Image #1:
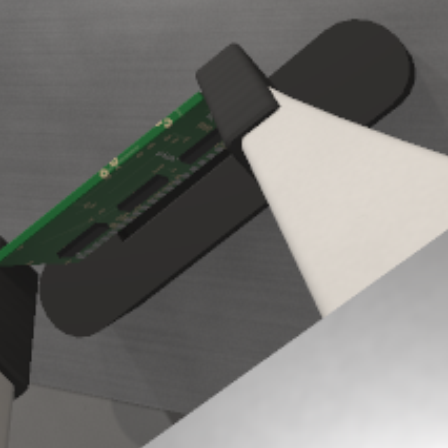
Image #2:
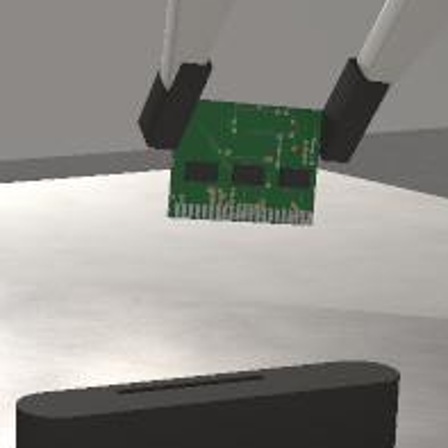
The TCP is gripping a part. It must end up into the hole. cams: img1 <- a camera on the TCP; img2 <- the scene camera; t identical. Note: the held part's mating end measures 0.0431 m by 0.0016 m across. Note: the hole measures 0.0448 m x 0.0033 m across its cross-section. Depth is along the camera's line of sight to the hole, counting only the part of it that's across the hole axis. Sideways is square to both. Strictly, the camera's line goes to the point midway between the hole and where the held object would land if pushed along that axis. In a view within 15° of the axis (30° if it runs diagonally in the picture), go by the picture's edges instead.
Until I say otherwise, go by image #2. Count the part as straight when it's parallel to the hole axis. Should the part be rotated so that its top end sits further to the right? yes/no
no

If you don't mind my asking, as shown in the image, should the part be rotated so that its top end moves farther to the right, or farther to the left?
Its top end should move 3° farther to the left.

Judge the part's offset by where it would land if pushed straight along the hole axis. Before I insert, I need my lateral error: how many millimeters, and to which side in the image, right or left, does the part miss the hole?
11.4 mm, right

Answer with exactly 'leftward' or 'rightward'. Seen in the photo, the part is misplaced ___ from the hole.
rightward

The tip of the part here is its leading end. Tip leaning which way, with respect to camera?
Toward the camera.

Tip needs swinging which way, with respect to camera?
Away from the camera.

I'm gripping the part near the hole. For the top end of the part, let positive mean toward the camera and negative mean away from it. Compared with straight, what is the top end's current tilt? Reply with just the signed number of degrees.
-9
